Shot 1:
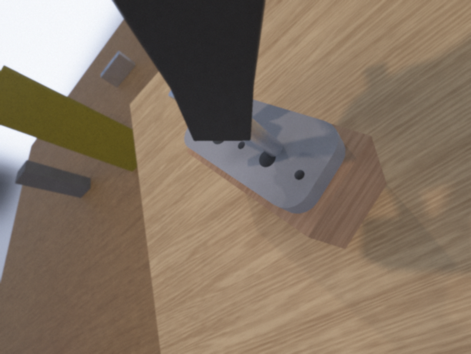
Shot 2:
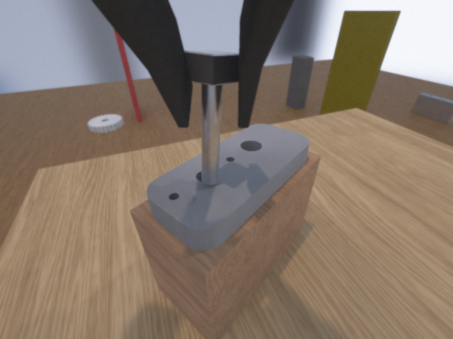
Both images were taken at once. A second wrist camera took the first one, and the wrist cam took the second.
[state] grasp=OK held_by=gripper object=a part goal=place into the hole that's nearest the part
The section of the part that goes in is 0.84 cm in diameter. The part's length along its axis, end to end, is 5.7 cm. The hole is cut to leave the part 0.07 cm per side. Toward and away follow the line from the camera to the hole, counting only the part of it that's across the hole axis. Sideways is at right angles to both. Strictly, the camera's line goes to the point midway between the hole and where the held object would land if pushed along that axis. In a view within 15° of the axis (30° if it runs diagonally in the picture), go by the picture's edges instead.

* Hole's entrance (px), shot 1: (267, 158)
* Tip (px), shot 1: (275, 149)
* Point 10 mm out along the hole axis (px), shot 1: (257, 150)
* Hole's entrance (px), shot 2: (205, 175)
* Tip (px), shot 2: (209, 180)
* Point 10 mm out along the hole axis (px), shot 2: (203, 159)
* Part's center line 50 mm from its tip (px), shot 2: (212, 72)
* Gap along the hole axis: 1.5 mm
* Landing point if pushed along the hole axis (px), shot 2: (210, 182)
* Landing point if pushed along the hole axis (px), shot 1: (276, 150)
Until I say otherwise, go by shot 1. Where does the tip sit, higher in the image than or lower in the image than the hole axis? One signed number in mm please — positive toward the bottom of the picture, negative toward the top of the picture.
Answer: -6.2
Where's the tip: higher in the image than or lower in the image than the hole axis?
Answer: Higher
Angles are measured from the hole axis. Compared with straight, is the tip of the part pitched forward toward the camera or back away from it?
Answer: The tip is pitched forward toward the camera.
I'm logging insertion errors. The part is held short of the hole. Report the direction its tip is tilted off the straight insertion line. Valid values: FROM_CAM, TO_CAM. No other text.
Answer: TO_CAM
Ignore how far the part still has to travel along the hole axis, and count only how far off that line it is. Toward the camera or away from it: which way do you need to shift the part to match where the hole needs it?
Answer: Away
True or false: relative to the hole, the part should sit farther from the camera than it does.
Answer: True
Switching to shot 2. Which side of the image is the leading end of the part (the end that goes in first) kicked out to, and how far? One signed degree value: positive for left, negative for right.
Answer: 4°
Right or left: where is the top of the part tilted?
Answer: right
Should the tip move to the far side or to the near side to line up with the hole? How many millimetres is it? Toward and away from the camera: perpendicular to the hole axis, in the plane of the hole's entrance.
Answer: Far side, 5.9 mm
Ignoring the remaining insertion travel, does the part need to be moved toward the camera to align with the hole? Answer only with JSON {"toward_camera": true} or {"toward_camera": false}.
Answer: {"toward_camera": false}
